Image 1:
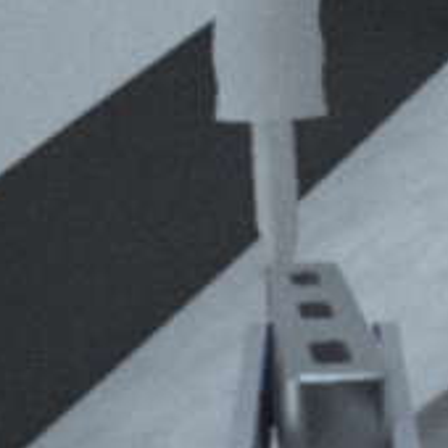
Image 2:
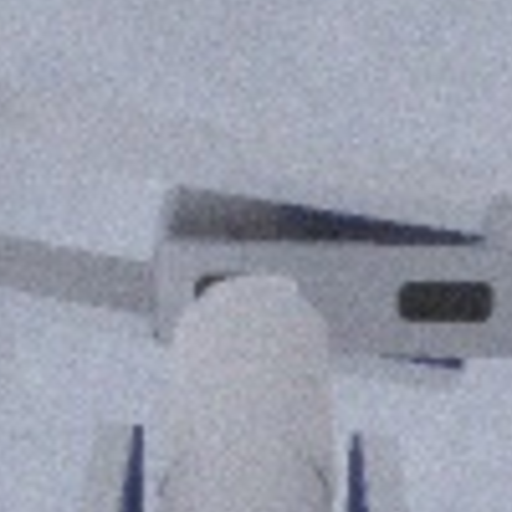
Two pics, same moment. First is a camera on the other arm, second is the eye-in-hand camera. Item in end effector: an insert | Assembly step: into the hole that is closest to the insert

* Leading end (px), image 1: (279, 260)
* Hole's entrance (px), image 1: (329, 351)
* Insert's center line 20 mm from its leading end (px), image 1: (271, 124)
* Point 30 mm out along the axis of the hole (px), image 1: (326, 151)
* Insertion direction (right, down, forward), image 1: [0.02, 1.00, -0.04]
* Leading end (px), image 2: (252, 285)
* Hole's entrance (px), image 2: (243, 295)
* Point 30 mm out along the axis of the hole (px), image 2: (239, 391)
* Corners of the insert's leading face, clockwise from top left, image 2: (225, 278), (277, 273), (279, 292), (227, 297)
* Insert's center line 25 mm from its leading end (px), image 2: (249, 360)
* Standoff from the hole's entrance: 14.0 mm
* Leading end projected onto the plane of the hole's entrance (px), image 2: (253, 245)
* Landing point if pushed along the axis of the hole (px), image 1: (281, 351)

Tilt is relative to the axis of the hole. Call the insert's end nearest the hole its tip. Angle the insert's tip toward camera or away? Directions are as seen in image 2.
toward

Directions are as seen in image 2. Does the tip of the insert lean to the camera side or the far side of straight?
It leans to the far side, by 2°.

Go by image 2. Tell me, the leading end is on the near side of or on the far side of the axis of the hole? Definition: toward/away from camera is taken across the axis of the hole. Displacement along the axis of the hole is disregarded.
Near side

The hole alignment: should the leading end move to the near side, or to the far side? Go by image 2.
Far side

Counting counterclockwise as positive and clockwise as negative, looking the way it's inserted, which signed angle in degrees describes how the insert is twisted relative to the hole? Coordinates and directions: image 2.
9°

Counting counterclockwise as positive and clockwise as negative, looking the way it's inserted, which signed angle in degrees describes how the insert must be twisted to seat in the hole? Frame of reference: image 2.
-9°

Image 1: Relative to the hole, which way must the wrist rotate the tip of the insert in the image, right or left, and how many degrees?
Left, 2 degrees
